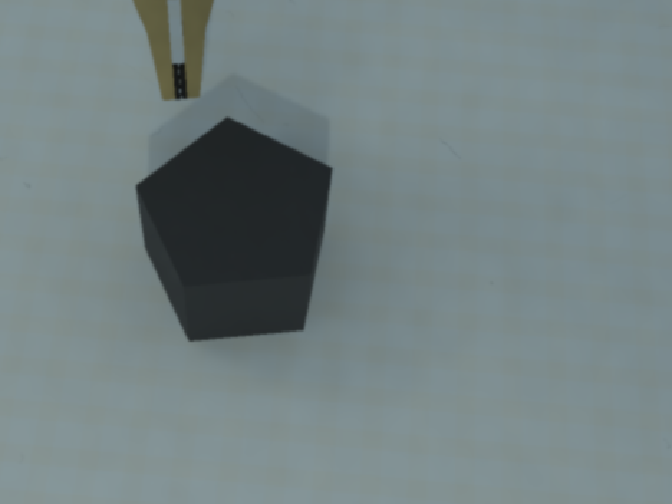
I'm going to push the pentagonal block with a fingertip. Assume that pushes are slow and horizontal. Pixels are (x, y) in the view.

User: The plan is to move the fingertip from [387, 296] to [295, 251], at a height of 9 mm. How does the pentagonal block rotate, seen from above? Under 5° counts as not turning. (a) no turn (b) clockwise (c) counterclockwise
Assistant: c

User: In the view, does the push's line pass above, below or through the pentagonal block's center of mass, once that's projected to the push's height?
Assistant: Above it

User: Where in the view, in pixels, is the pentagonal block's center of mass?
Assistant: [238, 236]
